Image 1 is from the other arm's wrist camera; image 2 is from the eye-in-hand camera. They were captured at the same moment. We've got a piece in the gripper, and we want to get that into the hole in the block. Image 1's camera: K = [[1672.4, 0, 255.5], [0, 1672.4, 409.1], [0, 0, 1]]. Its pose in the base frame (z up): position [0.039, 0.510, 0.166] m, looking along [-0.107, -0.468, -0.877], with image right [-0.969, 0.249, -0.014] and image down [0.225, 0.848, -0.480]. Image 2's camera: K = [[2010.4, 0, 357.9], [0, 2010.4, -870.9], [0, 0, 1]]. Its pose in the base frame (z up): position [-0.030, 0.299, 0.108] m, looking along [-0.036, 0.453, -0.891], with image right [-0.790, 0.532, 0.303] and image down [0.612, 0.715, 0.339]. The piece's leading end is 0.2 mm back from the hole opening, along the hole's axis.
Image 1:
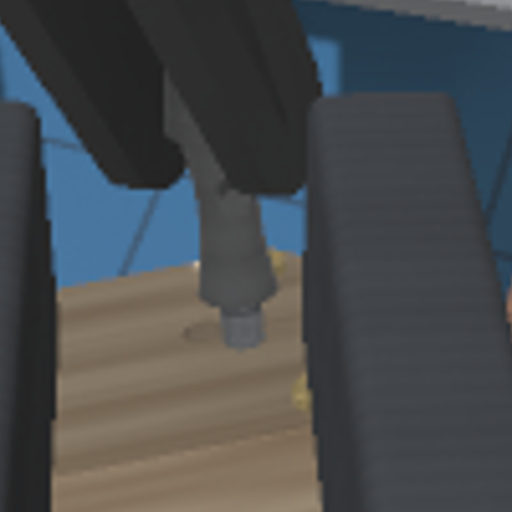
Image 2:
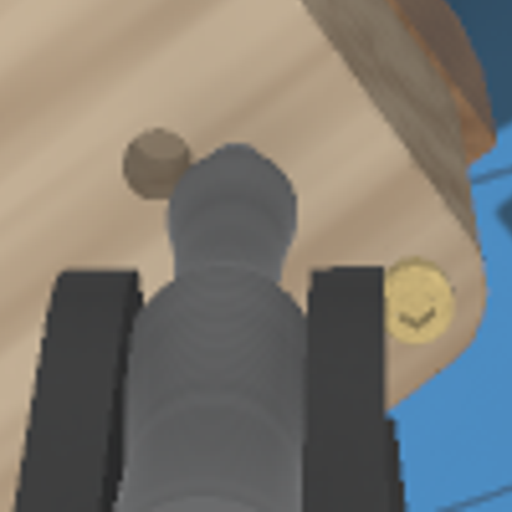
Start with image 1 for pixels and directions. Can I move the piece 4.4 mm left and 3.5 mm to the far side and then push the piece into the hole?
Yes. It's already straight, so go ahead.
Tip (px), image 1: (244, 339)
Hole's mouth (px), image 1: (204, 331)
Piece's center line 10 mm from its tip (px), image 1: (235, 261)
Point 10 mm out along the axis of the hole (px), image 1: (192, 255)
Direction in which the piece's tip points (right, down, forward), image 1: [0.10, 0.85, 0.52]
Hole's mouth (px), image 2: (157, 164)
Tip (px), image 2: (235, 176)
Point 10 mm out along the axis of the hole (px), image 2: (146, 233)
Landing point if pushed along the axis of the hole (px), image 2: (235, 174)
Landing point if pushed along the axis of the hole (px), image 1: (244, 341)
